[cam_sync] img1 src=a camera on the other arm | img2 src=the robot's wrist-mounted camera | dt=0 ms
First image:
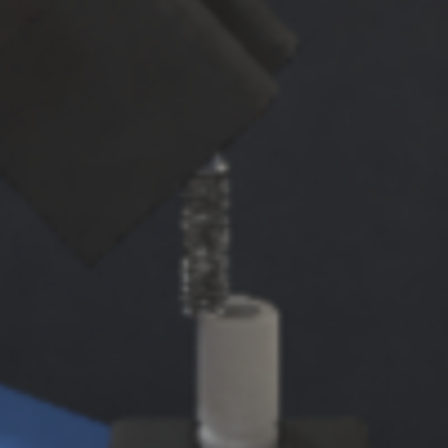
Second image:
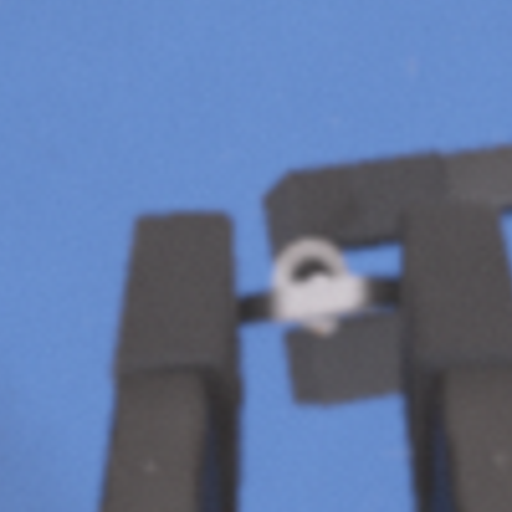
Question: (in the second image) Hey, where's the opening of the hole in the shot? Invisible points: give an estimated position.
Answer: (311, 279)
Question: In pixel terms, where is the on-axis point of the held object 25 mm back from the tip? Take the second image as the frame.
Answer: (319, 299)
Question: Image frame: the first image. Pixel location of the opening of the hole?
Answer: (237, 310)
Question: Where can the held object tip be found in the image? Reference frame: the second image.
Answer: (319, 311)
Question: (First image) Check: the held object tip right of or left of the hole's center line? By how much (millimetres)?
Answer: Left, 3.6 mm
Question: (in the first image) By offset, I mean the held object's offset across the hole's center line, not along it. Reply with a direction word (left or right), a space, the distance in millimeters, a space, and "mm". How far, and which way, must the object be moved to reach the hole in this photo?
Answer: right 3.6 mm
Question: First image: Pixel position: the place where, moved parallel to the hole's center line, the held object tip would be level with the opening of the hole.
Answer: (204, 311)
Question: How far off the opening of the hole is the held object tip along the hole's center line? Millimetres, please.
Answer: 0.2 mm
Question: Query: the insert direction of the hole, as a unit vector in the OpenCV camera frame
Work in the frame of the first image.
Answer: [0.01, 0.99, 0.17]
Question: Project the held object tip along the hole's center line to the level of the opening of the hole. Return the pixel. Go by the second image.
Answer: (319, 311)
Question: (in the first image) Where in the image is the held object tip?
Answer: (204, 309)
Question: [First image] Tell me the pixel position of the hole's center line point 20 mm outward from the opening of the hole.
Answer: (235, 133)
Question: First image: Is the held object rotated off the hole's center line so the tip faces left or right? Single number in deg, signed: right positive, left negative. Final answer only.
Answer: -1
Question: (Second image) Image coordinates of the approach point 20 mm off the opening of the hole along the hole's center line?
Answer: (304, 270)
